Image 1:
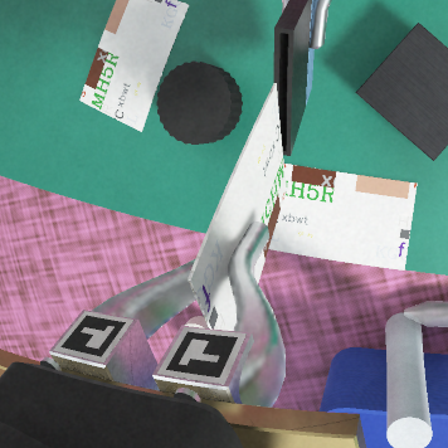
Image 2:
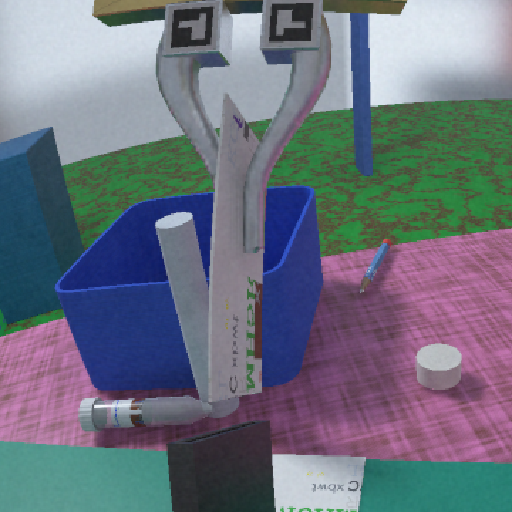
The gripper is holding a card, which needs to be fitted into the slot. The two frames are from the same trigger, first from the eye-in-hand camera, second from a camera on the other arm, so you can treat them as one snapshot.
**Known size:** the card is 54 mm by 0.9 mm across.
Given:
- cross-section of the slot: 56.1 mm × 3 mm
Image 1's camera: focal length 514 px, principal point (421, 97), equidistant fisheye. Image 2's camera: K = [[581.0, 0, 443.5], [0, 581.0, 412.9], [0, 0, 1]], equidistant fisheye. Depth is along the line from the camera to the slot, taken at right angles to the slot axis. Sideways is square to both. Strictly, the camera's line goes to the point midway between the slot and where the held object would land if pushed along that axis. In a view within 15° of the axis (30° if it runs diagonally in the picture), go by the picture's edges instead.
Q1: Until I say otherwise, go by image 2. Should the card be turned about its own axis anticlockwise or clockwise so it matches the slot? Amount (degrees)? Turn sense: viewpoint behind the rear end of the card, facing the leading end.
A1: 4 degrees clockwise

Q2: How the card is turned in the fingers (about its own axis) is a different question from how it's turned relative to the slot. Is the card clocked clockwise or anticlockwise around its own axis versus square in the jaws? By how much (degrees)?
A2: 8 degrees clockwise

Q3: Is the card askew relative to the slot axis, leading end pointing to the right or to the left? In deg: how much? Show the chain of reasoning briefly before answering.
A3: Leading end at (238, 396)
50 mm back along its center line: (241, 234)
If it were straight, that would be at (237, 235)
The difference has a component of 4.1 px to the right
At about 3.18 px/mm, that's 4.1 / 3.18 = 1.3 mm
Its rear end leans asin(1.3 / 50) = 1° that way, so its leading end points to the left
Answer: 1 degree left

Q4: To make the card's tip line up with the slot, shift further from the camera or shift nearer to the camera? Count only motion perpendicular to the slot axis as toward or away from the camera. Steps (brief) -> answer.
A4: Image 2: leading end at (238, 396), slot at (226, 430)
Image 1: leading end at (280, 140), slot at (282, 97)
Let g be the gap along the axis, d the offset away from image 2's camera, and s the offset to the right in image 2
s ≈ 4.2 mm
In image 2 it looks 10.0 mm out along the axis: 1.0 g + 0.09 d = 10.0
In image 1 it looks 5.2 mm across the axis (right is positive): 0.62 d - 0.79 s = 5.2
Solving: g = 8.8 mm, d = 13.7 mm
Answer: nearer
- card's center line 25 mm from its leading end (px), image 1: (263, 185)
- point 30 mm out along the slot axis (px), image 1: (263, 148)
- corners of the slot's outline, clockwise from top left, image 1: (280, 33), (288, 34), (285, 151), (279, 150)
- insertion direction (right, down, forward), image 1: [0.00, -0.58, 0.82]
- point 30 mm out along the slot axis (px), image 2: (222, 323)
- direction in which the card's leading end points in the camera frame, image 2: [-0.01, 1.00, 0.08]
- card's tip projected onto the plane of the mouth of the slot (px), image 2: (240, 425)
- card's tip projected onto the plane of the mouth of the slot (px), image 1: (285, 126)
